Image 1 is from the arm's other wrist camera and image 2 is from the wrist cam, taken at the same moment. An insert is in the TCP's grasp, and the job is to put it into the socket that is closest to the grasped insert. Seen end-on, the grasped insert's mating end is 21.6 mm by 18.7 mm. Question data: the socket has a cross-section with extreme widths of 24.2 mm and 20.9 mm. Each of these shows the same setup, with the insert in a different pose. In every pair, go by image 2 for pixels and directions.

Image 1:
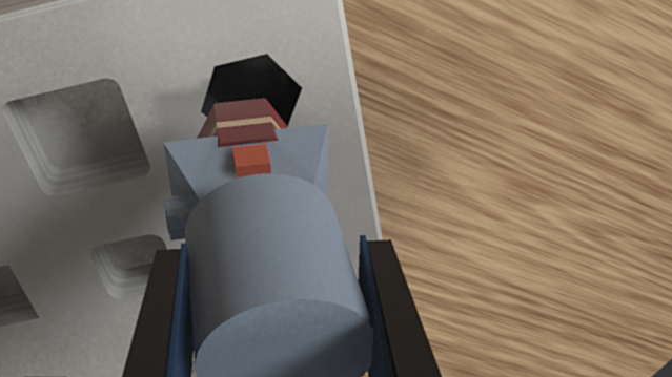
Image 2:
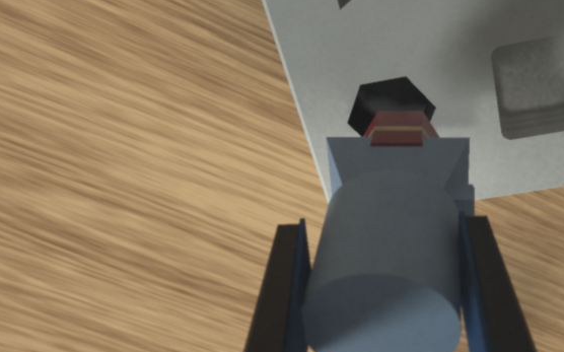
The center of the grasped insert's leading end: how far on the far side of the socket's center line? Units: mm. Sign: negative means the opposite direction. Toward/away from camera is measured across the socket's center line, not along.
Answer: -1

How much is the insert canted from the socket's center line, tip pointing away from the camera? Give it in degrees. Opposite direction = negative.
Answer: 1

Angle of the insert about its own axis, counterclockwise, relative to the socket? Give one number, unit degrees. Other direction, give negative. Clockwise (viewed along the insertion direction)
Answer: -10

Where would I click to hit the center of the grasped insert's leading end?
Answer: (401, 143)

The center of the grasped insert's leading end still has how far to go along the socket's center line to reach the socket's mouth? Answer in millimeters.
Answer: 15 mm

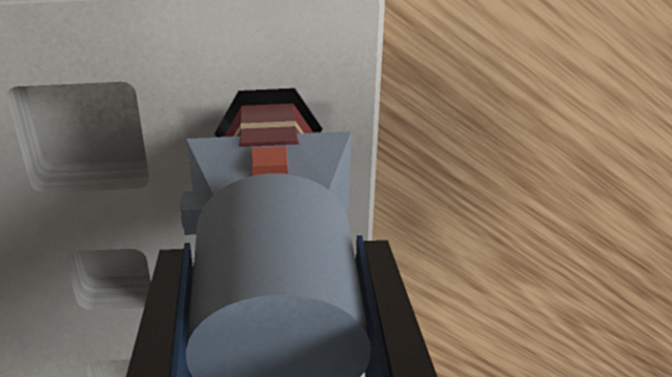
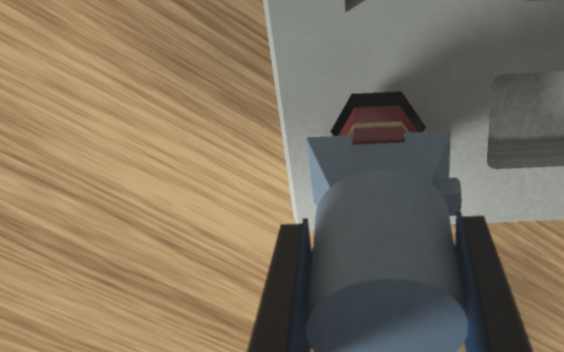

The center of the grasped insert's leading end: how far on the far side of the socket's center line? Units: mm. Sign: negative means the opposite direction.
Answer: 0

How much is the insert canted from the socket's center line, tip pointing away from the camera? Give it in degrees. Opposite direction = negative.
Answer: 0

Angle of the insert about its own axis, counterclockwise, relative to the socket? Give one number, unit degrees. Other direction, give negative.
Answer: 0

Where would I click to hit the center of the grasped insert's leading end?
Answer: (378, 138)

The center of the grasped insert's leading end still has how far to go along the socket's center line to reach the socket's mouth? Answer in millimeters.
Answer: 4 mm

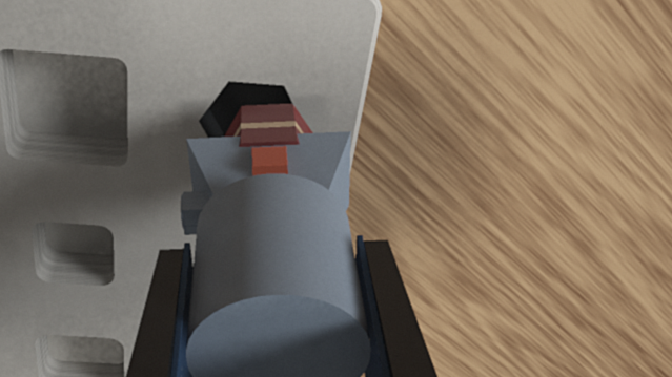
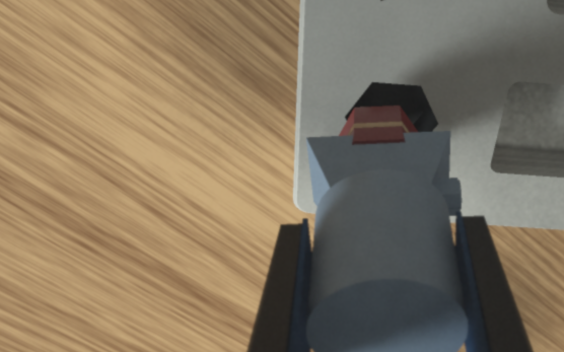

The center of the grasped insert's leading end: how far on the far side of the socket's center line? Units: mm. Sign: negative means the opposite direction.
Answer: 0

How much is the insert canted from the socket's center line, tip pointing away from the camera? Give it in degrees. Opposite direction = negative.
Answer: 0

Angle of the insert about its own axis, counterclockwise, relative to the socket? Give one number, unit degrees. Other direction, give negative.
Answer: 8

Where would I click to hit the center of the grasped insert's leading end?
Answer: (378, 138)

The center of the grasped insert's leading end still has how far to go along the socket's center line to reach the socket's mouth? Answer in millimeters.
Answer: 8 mm

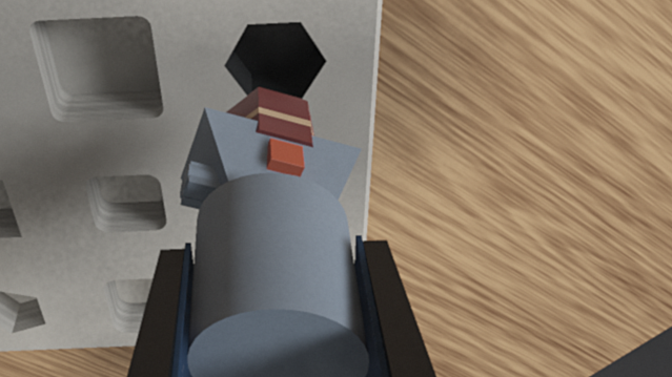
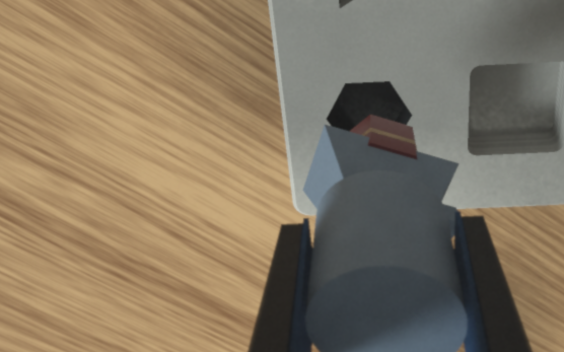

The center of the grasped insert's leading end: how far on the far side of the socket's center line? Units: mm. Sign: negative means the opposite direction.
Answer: -2

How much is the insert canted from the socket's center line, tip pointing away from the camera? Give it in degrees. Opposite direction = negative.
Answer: 0

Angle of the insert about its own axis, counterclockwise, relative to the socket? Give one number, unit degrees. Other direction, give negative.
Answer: -21

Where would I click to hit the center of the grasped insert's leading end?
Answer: (379, 151)

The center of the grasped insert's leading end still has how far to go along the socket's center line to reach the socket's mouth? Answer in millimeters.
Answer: 23 mm

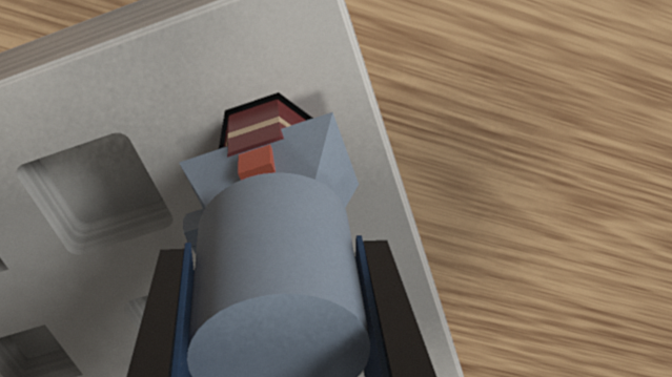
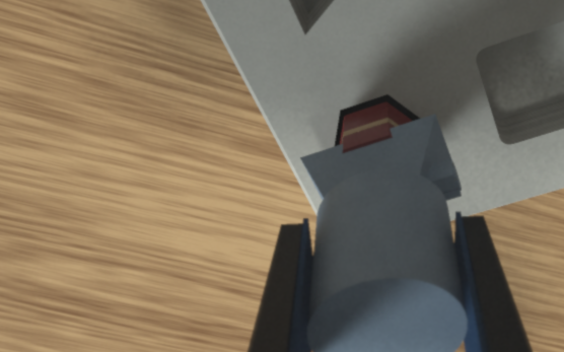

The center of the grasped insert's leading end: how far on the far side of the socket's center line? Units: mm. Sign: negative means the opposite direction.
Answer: 0

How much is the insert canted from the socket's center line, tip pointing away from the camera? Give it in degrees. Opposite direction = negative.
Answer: 0

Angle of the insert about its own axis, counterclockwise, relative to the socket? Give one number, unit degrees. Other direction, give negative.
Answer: 0

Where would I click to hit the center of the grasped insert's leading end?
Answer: (378, 138)

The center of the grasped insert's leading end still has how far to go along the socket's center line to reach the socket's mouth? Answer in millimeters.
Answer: 0 mm
